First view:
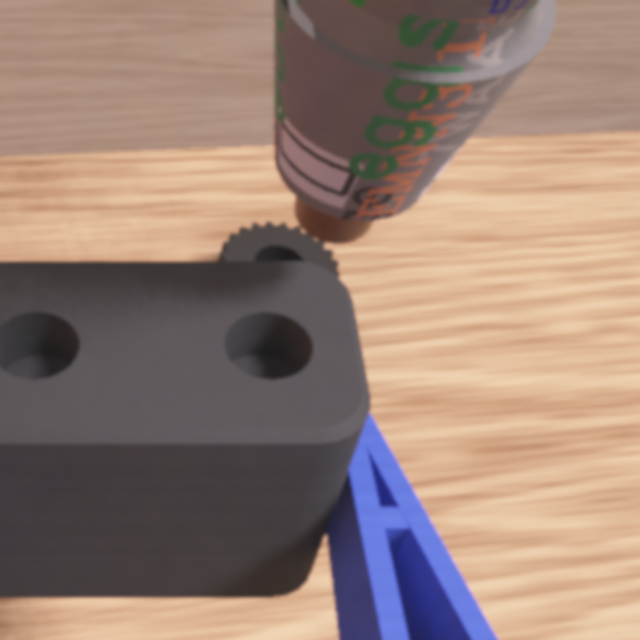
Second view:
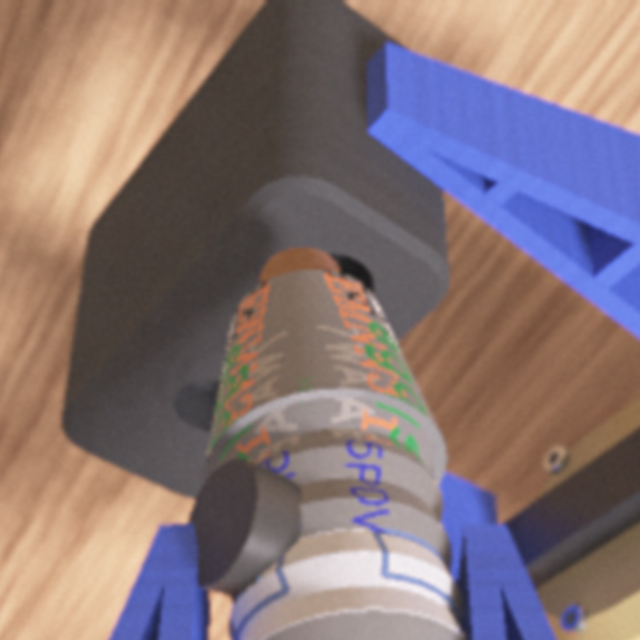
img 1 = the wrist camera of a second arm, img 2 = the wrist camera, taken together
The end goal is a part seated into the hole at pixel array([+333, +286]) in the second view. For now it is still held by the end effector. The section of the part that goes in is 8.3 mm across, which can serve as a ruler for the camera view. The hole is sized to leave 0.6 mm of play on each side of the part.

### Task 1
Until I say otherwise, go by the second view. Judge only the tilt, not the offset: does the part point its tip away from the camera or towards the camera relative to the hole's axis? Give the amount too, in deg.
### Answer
towards, 1°
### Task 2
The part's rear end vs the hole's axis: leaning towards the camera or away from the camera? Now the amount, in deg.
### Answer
away, 1°
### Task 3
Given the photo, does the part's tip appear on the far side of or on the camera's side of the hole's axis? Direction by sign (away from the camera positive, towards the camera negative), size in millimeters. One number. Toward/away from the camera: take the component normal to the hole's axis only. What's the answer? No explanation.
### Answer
-10
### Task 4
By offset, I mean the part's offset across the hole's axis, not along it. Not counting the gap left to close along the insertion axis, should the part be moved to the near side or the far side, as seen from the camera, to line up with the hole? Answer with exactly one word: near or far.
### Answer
far
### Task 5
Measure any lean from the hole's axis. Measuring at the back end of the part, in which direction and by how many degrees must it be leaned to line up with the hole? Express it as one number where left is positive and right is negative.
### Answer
+6°
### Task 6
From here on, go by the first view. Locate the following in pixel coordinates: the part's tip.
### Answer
(332, 214)
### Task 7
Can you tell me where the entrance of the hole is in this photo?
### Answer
(268, 345)
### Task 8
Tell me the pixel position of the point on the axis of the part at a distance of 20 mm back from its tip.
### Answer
(391, 48)
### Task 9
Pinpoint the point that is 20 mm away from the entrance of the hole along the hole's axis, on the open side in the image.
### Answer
(298, 196)
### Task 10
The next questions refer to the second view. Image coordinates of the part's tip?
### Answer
(299, 276)
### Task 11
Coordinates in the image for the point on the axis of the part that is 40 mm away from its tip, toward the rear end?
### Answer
(342, 598)
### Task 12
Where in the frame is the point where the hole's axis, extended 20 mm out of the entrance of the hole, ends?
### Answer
(332, 419)
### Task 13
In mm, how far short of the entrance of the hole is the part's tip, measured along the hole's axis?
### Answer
10 mm
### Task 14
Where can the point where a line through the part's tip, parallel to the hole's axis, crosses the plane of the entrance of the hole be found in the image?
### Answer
(301, 212)
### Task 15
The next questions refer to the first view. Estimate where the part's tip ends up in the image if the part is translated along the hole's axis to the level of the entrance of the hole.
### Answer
(315, 283)
